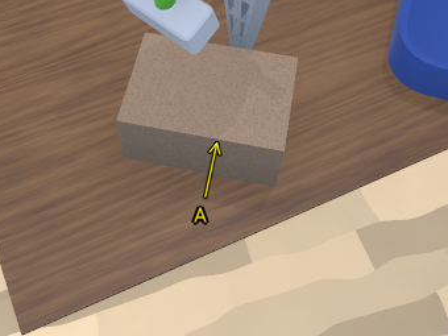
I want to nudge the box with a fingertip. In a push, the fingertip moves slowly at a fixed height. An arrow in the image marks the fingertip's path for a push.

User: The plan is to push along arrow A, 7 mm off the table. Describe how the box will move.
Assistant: It slides, and turns counterclockwise by about 10° (seen from above).
